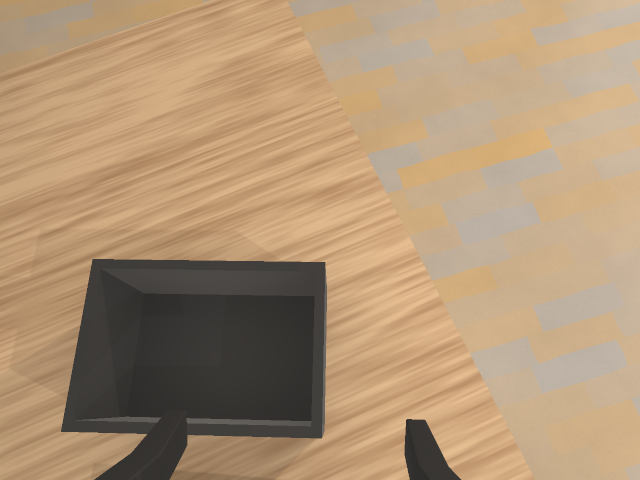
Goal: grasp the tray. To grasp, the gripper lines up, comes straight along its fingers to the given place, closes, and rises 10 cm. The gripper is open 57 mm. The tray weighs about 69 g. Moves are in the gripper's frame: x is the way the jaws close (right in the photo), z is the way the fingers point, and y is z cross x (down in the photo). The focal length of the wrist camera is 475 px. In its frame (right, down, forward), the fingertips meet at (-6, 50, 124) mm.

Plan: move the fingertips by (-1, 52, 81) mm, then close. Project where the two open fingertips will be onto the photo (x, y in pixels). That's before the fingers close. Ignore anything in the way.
(245, 427) and (372, 432)

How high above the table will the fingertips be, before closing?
5 mm

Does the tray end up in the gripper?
No.
